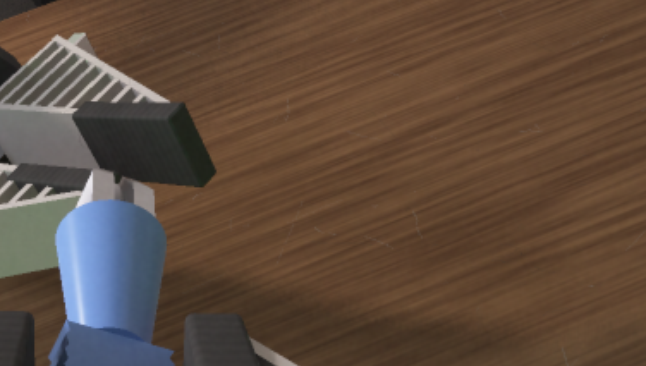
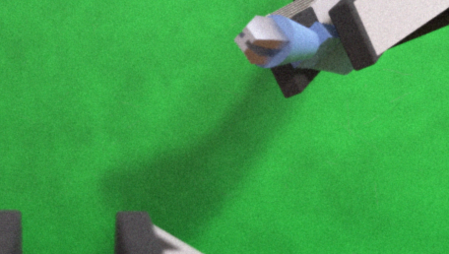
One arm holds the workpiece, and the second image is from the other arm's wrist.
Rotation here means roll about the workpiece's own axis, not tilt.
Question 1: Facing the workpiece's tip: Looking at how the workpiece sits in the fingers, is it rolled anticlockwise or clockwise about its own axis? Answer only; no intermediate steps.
anticlockwise
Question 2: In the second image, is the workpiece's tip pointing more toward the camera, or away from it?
toward
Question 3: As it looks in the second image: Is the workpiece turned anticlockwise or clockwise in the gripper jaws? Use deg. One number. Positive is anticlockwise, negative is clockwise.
21
